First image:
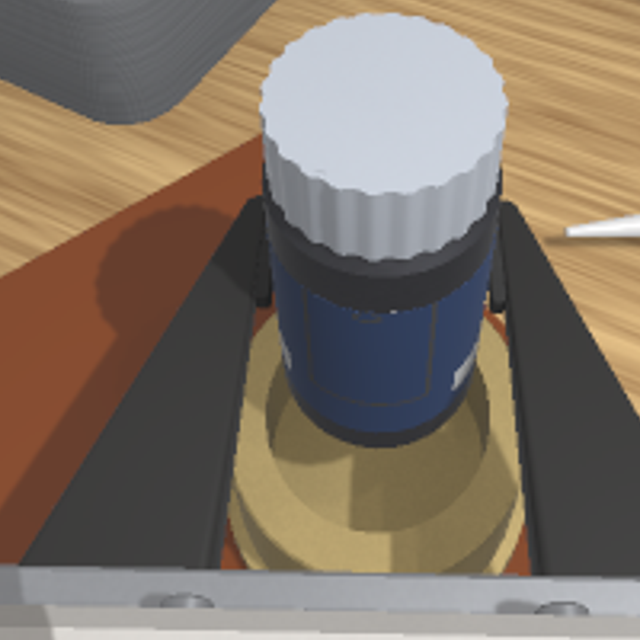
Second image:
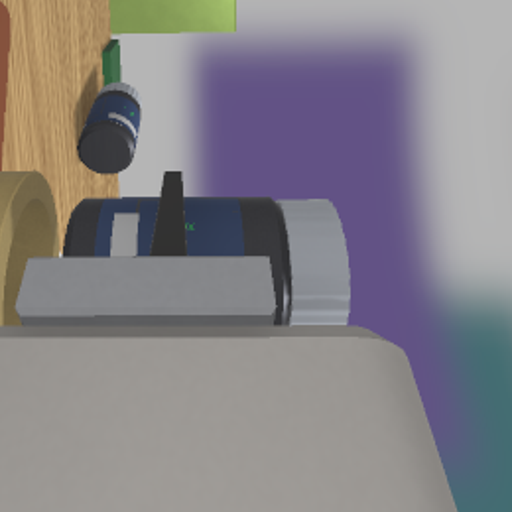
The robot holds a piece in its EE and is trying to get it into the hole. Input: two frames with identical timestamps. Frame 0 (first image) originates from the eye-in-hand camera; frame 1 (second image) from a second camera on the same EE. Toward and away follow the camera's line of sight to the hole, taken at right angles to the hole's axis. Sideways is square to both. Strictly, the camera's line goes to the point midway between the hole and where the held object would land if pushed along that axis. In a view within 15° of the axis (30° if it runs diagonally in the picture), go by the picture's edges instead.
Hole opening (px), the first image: [378, 405]
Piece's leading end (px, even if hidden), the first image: [379, 353]
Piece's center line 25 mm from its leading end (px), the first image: [380, 265]
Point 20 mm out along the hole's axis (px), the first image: [379, 343]
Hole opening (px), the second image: [31, 280]
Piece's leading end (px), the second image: [75, 264]
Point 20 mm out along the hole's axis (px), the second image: [117, 279]
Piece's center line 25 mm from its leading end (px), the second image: [179, 264]
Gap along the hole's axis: 0.95 cm
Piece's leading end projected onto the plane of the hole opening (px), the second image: [35, 265]
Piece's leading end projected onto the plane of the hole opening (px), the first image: [378, 381]
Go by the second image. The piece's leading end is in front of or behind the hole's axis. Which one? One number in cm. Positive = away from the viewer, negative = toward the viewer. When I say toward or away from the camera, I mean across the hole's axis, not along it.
0.21
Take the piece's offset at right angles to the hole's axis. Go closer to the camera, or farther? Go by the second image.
Closer.
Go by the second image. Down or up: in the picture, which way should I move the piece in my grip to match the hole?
down
